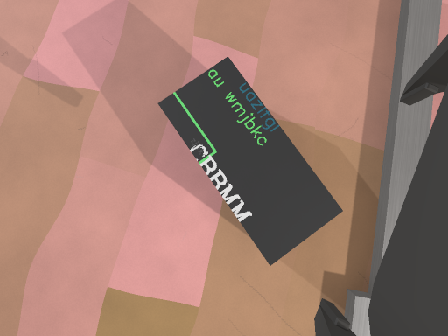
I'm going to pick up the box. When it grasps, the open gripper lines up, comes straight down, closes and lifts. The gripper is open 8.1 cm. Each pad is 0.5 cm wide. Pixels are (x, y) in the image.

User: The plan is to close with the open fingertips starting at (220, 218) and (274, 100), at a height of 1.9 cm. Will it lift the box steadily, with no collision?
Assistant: Yes
